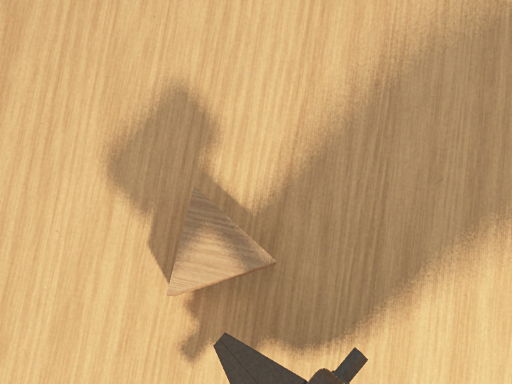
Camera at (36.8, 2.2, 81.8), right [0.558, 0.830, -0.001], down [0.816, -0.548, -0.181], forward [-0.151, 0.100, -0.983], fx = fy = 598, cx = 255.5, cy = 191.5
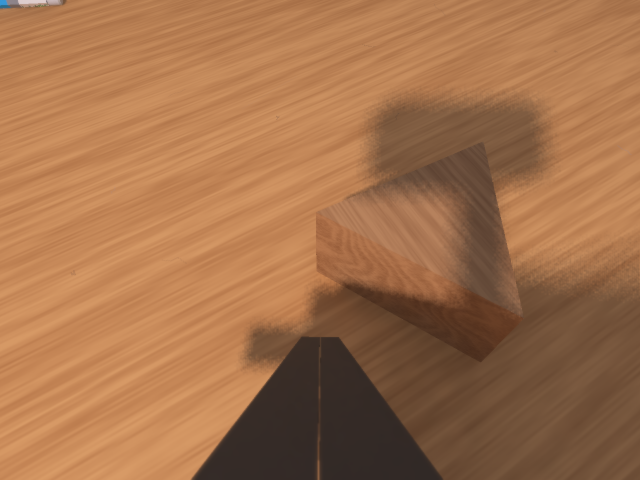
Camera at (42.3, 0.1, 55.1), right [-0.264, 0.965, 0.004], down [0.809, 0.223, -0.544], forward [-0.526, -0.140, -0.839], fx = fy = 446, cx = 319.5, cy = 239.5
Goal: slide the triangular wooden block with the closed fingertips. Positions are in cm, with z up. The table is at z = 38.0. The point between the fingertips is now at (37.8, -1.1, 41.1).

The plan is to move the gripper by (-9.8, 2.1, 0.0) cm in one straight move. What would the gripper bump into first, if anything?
The triangular wooden block

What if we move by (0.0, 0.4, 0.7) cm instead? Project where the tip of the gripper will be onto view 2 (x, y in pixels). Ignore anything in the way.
(333, 353)

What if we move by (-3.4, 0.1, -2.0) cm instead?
(344, 291)

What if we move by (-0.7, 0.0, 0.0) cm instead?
(324, 337)

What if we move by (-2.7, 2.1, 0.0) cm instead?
(399, 298)
